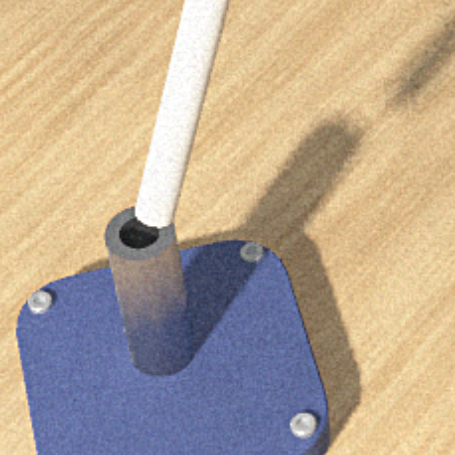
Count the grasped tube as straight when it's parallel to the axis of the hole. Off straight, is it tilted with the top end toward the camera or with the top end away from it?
Top away
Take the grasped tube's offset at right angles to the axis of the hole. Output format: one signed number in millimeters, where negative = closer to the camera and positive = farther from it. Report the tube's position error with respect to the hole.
-6
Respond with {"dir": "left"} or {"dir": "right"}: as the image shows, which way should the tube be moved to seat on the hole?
{"dir": "left"}
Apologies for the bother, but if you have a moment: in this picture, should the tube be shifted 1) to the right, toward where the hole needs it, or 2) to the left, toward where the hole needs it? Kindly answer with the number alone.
2
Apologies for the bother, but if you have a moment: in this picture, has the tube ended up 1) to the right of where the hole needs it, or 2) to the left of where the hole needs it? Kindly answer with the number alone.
1
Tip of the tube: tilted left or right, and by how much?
Left by 19°
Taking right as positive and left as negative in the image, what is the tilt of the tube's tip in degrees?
-19°
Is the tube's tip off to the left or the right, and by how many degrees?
The left, 19°
